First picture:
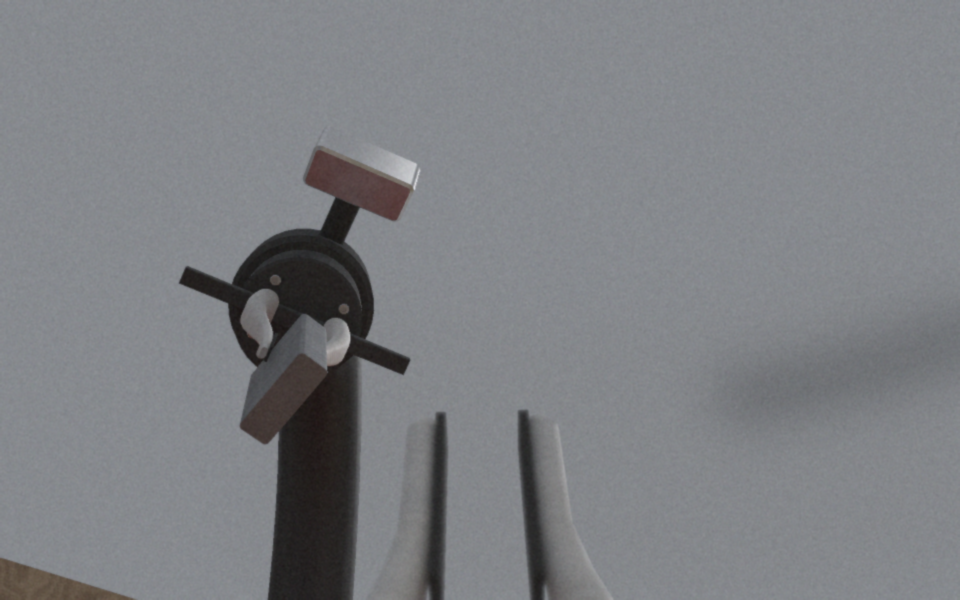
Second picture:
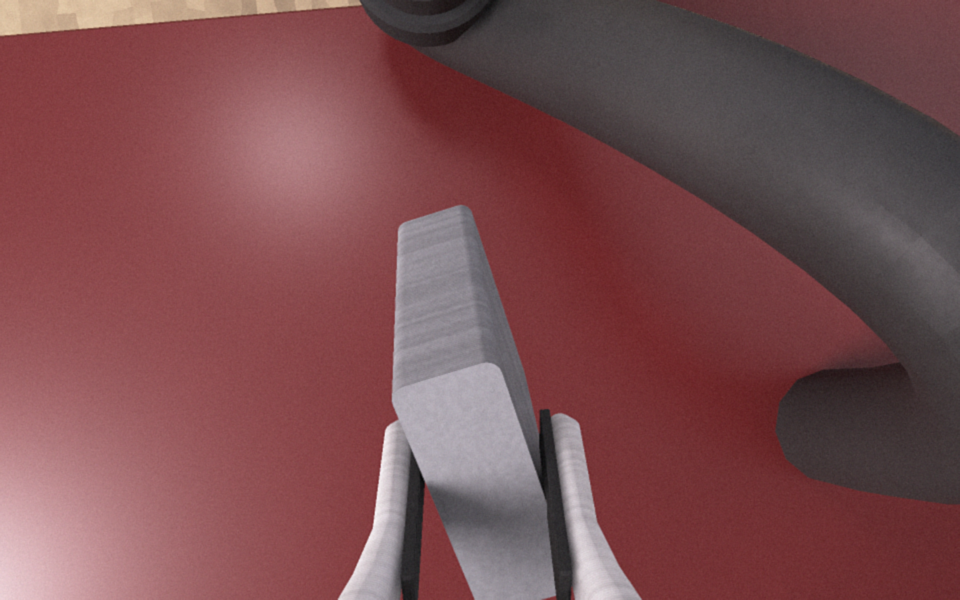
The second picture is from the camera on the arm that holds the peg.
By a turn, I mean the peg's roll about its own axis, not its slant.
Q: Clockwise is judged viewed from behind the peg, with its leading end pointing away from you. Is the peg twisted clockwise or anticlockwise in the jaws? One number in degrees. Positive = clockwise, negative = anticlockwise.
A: -16
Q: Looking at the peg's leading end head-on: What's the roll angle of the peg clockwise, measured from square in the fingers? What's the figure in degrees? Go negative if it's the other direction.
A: 16
